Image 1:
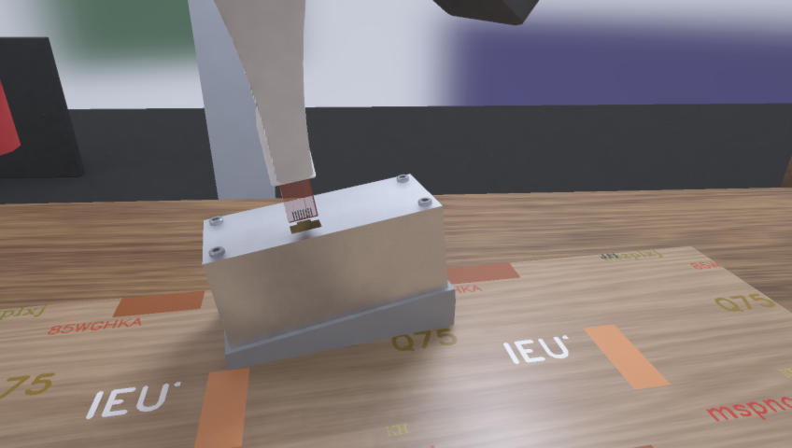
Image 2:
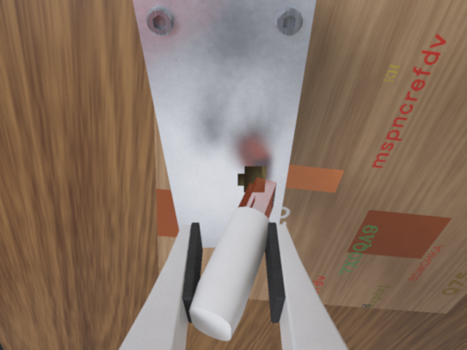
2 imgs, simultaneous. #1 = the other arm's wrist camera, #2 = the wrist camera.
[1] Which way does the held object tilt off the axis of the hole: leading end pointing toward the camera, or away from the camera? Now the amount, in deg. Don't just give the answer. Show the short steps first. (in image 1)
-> If it were straight, the held object would be seen about 65° from end-on
It's seen about 85° from end-on
Its back end leans 85 - 65 = 20° away from the camera, so its leading end points toward the camera
Answer: 20° toward
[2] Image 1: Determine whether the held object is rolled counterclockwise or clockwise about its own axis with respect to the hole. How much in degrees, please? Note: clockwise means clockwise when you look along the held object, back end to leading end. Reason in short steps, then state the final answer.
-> Across its leading end, its midline runs from x=288, y=222 to x=317, y=215
Matched to the hole, that would run from x=288, y=222 to x=317, y=215
So it's rolled about 0°
Answer: 0°
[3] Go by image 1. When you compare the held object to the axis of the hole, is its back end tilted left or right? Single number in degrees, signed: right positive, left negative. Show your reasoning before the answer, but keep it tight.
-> Leading end at x=303, y=219
10 mm back along its center line: x=297, y=194
If it were straight, that would be at x=298, y=196
The difference has a component of 0.7 px left
At about 2.61 px/mm, that's 0.7 / 2.61 = 0.3 mm
Its back end leans asin(0.3 / 10) = 2° that way, so its leading end points right
Answer: -2
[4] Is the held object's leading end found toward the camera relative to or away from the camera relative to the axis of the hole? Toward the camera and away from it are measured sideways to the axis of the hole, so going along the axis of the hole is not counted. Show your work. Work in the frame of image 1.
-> Image 1: leading end at x=303, y=219, hole at x=305, y=226
Image 2: leading end at x=265, y=191, hole at x=254, y=179
Let g be the gap along the axis, d the offset away from image 1's camera, and s the offset to the right in image 1
s ≈ -0.3 mm
In image 1 it looks 3.1 mm out along the axis: 0.9 g + 0.44 d = 3.1
In image 2 it looks 3.2 mm across the axis (right is positive): -0.99 d + 0.17 s = 3.2
Solving: g = 5.0 mm, d = -3.3 mm
Answer: toward
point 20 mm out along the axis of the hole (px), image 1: x=295, y=181
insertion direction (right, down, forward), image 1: [0.10, 0.88, 0.46]
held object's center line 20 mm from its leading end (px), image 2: x=245, y=239
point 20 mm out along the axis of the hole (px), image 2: x=258, y=227
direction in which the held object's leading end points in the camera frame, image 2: [0.35, -0.65, 0.68]
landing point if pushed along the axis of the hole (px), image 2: x=264, y=181
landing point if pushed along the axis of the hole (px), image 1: x=305, y=230
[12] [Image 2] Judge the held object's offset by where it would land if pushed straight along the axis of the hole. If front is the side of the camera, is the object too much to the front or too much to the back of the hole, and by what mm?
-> Too much to the back, 0.9 mm.
